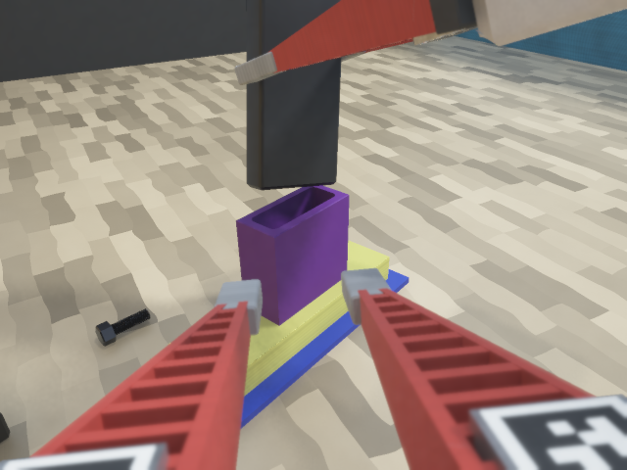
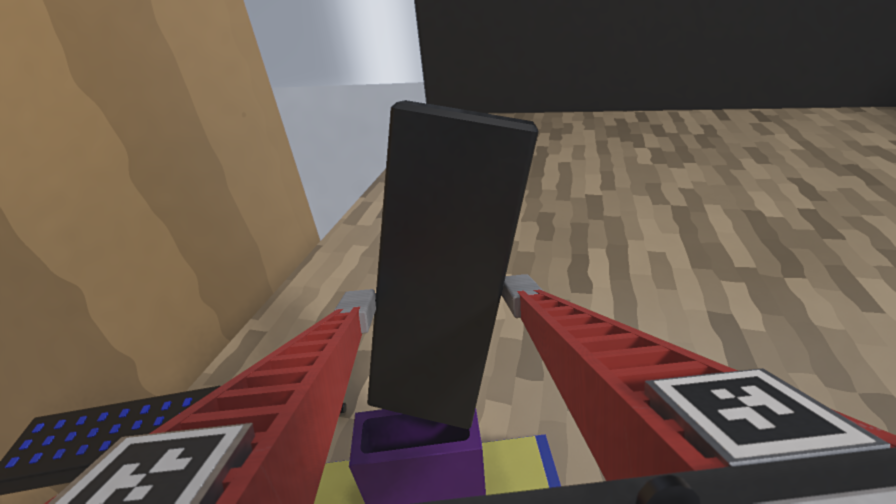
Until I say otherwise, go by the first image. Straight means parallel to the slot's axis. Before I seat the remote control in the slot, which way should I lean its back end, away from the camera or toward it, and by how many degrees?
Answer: Toward the camera, by 16 degrees.
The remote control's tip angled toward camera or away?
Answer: toward
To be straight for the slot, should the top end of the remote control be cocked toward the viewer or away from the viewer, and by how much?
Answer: Toward the viewer, 16°
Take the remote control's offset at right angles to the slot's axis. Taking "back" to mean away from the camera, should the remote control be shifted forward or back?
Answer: forward
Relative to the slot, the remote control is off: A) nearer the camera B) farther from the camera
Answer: B
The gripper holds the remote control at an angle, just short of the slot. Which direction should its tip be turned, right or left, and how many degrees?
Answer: Right, 3 degrees
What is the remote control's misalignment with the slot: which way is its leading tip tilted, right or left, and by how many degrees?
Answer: Left, 3 degrees
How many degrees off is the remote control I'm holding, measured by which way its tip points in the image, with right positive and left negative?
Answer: -3°
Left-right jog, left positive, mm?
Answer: -0.7 mm
